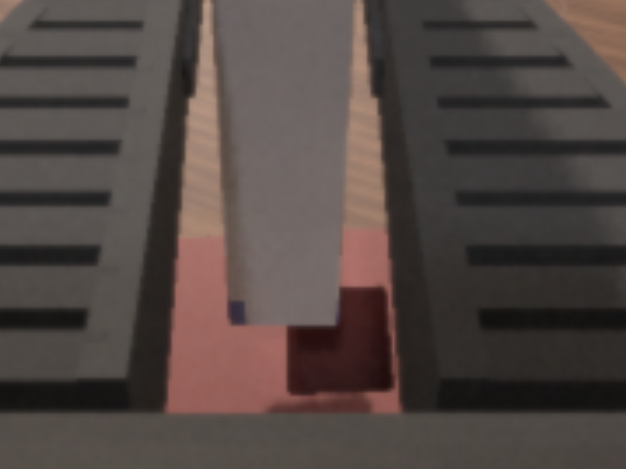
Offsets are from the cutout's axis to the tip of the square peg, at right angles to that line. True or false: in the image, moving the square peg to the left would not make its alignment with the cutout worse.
False
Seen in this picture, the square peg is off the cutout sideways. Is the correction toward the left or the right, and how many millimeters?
Toward the right, 5 mm
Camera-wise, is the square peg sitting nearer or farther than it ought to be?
farther
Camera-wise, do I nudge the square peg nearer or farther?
nearer
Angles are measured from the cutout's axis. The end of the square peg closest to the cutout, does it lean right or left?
It leans left.
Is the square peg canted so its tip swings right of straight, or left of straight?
Left
